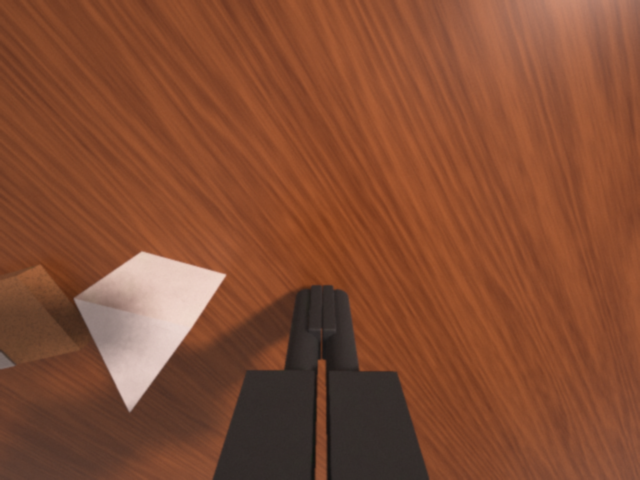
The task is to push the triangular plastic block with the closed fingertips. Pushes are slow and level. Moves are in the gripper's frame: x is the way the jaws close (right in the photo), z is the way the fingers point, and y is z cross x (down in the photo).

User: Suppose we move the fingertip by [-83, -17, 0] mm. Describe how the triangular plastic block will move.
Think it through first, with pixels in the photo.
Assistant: The push goes from [322, 298] to [164, 271].
In the photo, it goes mostly left.
The center of mass is at [160, 318]. Projected to the push's height, it's at [176, 299].
The push's line passes above the center of mass.
Pushing left, above the center of mass, turns it counterclockwise.
Answer: It slides, and turns counterclockwise by about 70° (seen from above).
